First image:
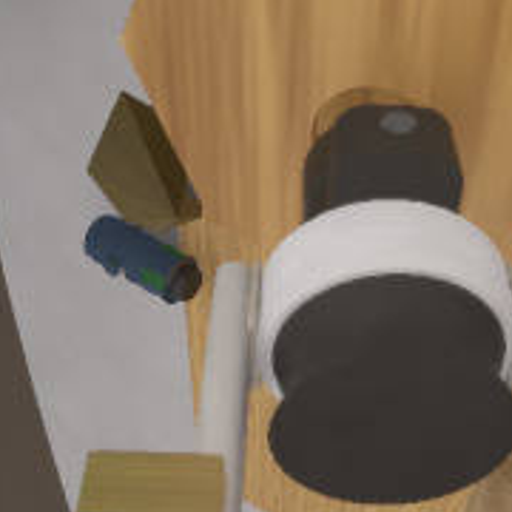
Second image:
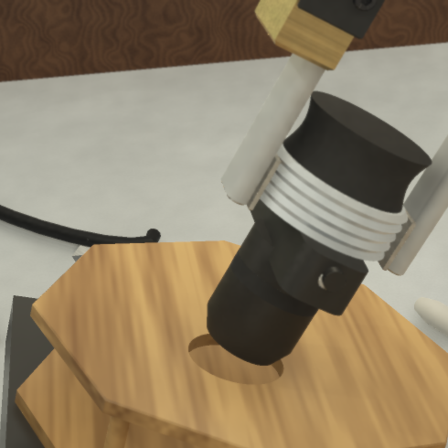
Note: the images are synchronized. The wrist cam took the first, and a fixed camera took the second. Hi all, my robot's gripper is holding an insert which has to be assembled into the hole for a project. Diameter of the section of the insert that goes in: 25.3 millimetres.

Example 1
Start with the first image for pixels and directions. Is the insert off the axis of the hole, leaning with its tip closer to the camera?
no

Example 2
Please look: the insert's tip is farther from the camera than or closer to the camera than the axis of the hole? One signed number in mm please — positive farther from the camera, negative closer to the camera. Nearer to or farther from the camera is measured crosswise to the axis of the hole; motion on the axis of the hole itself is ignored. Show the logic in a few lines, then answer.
The first image: tip at [369, 158], hole at [374, 144]
The second image: tip at [240, 341], hole at [236, 357]
Let g be the gap along the axis, d the offset away from the first image's camera, and s the offset to the right in the first image
s ≈ 0.0 mm
In the first image it looks 2.8 mm out along the axis: 0.55 g + 0.83 d = 2.8
In the second image it looks 4.3 mm out along the axis: 0.88 g - 0.47 d + 0.01 s = 4.3
Solving: g = 4.9 mm, d = 0.1 mm
Answer: 0.1

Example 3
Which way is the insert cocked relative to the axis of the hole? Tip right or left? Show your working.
Tip at [369, 158]
50 mm back along its center line: [388, 350]
If it were straight, that would be at [293, 339]
The difference has a component of 91.3 px right
At about 6.86 px/mm, that's 91.3 / 6.86 = 13.3 mm
Its back end leans asin(13.3 / 50) = 15° that way, so its tip points left
Answer: left

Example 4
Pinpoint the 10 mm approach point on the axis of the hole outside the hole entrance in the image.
[363, 171]

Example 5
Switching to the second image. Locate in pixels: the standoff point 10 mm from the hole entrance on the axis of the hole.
[244, 325]

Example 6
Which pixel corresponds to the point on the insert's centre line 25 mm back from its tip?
[287, 264]

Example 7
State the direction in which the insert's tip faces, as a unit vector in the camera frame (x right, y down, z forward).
[-0.46, 0.81, 0.35]

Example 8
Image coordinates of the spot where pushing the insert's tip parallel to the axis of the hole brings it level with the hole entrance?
[236, 358]

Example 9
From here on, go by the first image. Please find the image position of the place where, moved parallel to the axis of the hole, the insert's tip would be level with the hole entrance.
[374, 145]
